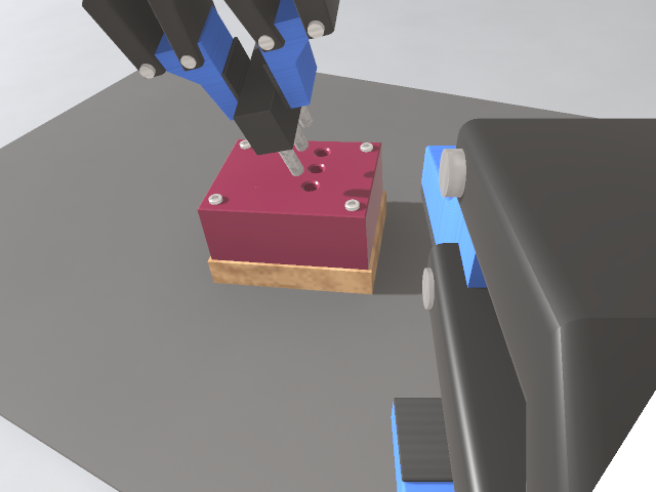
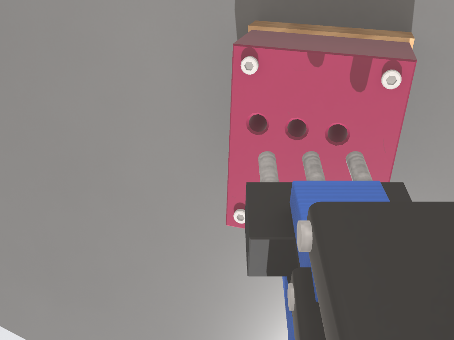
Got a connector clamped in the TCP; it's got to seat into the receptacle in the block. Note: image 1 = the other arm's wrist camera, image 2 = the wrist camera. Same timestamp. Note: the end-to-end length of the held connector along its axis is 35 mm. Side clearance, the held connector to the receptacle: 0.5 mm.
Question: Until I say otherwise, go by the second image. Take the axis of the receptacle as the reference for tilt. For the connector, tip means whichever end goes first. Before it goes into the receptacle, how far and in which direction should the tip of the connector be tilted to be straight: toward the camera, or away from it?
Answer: 11° away from the camera
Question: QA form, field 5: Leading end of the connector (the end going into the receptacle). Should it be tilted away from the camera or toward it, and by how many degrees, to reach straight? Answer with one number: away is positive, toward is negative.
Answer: 11°
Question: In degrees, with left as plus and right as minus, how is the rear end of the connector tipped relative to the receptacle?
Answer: -18°
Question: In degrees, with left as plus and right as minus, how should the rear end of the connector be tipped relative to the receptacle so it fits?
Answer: +18°
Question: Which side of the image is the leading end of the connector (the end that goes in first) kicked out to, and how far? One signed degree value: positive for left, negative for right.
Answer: 18°
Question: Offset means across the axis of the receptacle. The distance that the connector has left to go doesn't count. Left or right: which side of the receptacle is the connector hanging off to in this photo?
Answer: right
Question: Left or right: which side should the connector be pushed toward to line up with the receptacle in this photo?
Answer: left
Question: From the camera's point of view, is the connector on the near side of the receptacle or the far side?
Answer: The far side.
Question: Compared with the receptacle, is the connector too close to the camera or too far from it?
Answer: Too far
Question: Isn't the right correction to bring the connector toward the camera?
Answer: Yes
